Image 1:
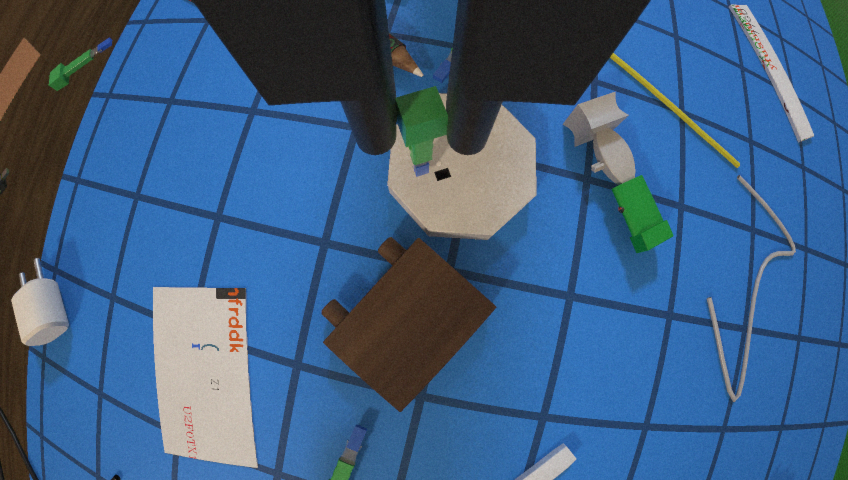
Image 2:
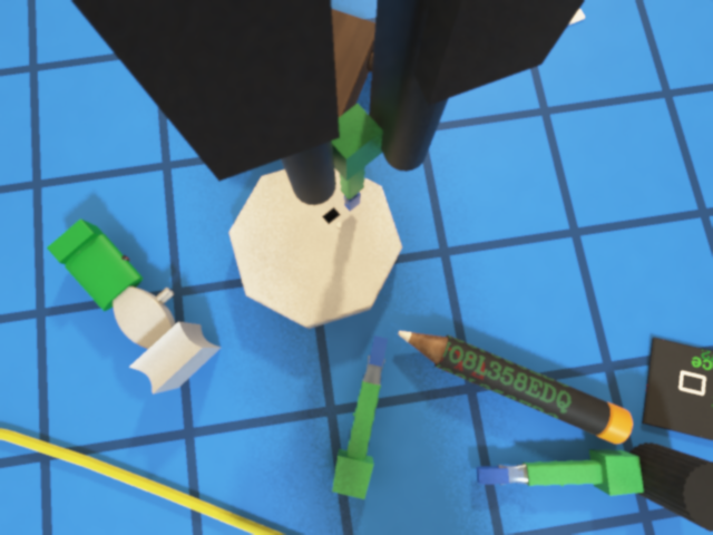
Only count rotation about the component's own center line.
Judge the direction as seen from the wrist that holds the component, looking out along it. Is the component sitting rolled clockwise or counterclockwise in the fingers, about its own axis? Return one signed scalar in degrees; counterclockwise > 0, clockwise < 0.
19
